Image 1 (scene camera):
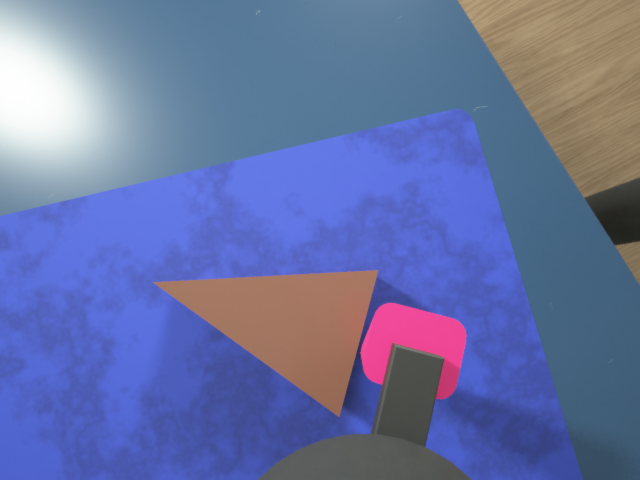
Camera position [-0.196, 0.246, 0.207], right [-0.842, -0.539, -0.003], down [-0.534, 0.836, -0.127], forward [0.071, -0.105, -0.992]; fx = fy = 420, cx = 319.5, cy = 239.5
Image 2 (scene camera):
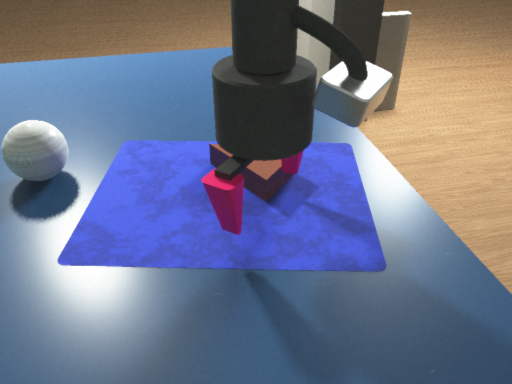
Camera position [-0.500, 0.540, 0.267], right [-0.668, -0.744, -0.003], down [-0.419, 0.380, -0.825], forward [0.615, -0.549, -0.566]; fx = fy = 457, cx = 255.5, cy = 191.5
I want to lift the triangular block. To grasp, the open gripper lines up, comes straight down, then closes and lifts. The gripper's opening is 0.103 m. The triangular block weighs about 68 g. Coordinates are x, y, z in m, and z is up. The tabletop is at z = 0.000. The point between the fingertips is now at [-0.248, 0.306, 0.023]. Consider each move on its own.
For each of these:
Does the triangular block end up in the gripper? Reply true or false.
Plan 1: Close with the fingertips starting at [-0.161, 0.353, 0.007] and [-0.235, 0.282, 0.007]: false
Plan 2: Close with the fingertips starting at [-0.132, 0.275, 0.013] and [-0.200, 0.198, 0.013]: false
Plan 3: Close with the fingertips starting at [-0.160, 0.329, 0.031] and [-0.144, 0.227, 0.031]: false
